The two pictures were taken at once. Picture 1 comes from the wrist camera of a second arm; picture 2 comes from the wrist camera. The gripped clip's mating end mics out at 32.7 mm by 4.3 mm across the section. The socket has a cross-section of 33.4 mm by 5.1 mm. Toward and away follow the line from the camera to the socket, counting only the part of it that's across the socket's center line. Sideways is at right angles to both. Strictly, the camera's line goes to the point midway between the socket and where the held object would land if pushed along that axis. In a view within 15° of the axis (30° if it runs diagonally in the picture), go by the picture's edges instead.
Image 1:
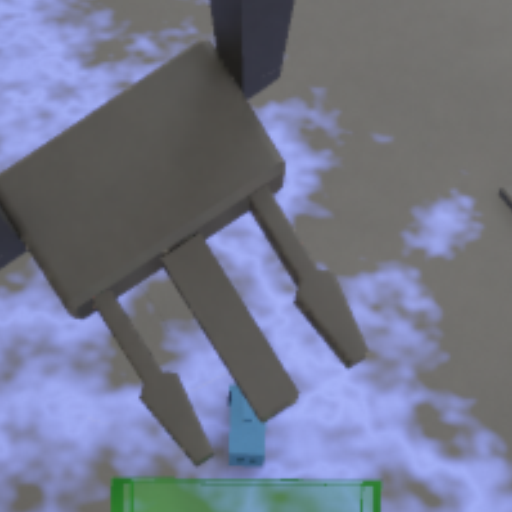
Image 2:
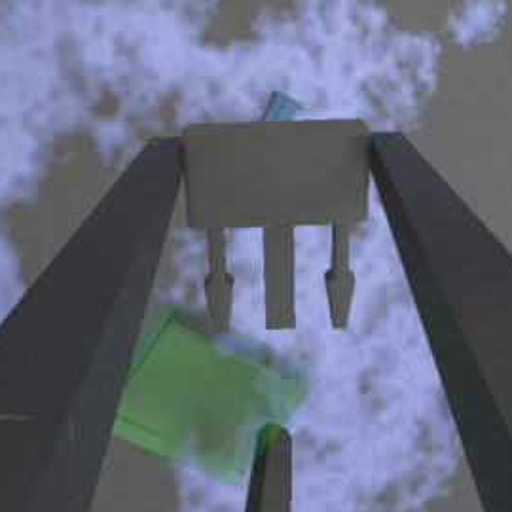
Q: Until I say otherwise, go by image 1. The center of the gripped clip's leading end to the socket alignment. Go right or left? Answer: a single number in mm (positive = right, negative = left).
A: -4.8
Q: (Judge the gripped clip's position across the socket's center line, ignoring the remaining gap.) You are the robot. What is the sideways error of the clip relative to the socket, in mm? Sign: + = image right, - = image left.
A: +4.8 mm
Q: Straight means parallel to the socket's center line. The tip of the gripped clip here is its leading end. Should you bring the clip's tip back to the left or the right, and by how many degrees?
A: The left, 33°
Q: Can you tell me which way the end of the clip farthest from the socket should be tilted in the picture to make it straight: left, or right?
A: Right
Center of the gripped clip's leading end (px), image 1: (281, 410)
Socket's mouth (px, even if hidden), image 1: (246, 481)
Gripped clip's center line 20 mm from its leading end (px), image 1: (206, 290)
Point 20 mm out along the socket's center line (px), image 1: (248, 341)
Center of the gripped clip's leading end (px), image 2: (280, 324)
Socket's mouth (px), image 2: (238, 345)
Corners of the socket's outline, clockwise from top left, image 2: (175, 306), (299, 367), (300, 384), (172, 321)
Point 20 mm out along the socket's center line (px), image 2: (285, 282)
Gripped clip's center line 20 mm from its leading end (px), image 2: (278, 248)
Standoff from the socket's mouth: 10.2 mm
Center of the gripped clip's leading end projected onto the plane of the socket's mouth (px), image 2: (256, 355)
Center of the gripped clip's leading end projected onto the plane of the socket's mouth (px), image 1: (280, 482)
